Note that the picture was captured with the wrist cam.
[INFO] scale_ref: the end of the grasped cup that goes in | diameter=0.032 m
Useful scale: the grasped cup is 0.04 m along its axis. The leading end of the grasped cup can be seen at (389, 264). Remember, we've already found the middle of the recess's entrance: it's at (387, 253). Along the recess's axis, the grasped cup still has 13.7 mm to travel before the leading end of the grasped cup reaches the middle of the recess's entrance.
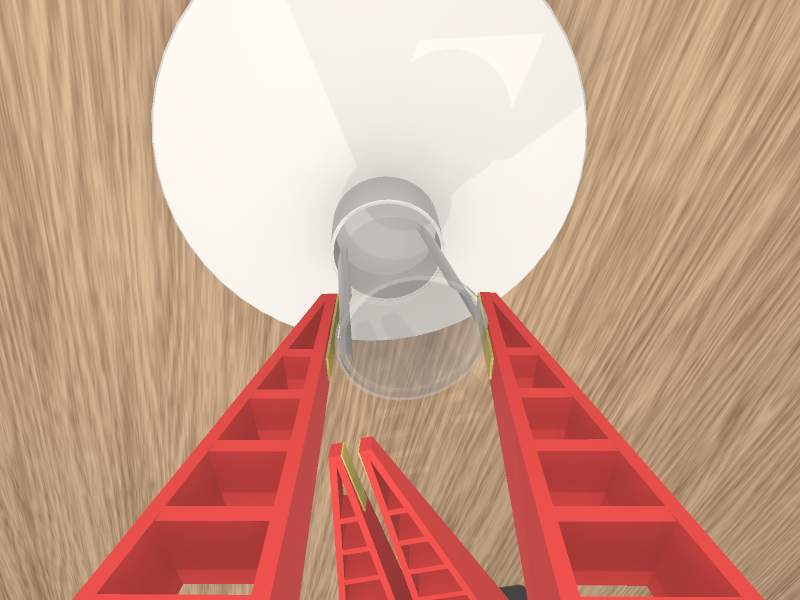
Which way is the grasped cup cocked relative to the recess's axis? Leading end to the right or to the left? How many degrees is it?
left, 7 degrees
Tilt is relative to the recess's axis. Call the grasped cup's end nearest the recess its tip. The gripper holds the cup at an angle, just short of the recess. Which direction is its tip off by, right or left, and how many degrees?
Left, 7 degrees
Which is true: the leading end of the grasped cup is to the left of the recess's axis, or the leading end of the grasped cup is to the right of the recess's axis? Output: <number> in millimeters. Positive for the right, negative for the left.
0.3
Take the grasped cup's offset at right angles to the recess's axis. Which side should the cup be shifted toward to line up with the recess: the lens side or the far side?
the far side
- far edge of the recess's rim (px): (390, 298)
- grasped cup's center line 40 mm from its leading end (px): (413, 342)
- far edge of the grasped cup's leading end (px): (392, 305)
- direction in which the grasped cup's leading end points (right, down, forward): [-0.15, -0.55, 0.82]
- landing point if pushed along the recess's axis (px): (387, 243)
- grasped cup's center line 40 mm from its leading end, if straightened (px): (394, 343)
